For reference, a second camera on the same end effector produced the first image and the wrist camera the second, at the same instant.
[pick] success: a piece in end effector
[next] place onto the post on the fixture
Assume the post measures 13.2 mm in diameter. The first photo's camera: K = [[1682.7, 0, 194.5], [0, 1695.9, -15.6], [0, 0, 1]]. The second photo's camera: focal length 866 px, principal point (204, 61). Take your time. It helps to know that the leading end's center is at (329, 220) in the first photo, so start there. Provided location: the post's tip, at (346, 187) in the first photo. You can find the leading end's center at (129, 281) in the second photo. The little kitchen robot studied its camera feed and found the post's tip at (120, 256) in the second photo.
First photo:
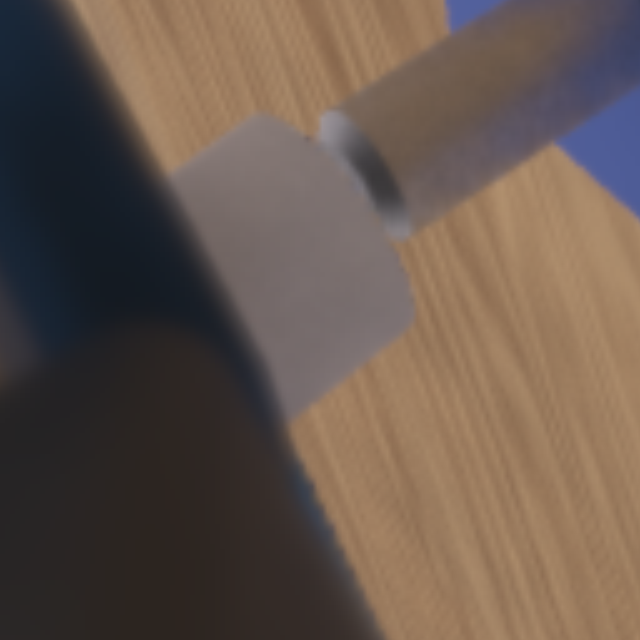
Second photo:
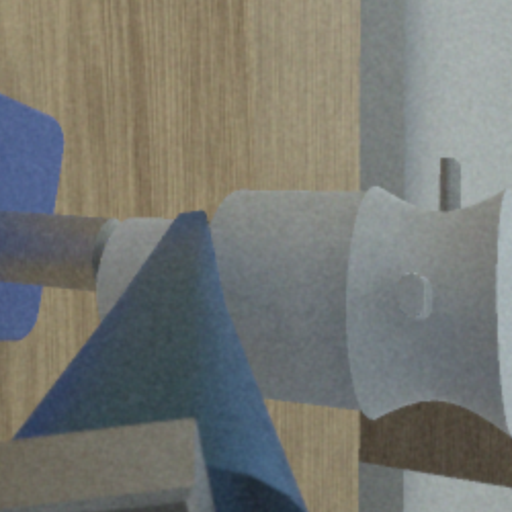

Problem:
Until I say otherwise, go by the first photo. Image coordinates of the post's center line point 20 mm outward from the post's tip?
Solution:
(156, 309)
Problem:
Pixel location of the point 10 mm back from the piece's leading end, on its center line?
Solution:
(235, 290)
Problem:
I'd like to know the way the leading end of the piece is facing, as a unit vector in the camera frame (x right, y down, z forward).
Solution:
[0.79, -0.53, 0.31]
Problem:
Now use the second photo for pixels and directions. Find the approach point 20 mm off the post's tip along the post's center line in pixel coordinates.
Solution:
(224, 265)
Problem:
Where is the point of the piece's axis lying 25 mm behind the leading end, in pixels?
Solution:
(266, 291)
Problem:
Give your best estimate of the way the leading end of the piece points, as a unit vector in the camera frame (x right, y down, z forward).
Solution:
[-0.90, 0.05, 0.42]
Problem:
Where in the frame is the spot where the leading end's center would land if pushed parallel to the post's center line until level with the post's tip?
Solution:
(104, 279)
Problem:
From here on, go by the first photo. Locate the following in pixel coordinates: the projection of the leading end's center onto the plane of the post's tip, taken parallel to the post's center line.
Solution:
(375, 190)
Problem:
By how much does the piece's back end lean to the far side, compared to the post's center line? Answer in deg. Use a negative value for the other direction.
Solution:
-1
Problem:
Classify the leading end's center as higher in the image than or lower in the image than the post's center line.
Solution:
Lower
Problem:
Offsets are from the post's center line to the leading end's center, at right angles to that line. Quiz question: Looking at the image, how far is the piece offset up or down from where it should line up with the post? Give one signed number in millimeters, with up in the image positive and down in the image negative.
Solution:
-1.6 mm
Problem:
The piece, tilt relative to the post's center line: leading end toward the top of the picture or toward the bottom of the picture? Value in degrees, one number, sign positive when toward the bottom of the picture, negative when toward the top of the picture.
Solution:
-4
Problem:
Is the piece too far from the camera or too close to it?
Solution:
Too close to the camera, by 6.3 mm.
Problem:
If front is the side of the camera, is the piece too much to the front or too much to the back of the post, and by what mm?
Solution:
Too much to the front, 6.3 mm.
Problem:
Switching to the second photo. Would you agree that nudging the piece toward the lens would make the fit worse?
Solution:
Yes
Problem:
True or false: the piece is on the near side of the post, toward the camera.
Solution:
True
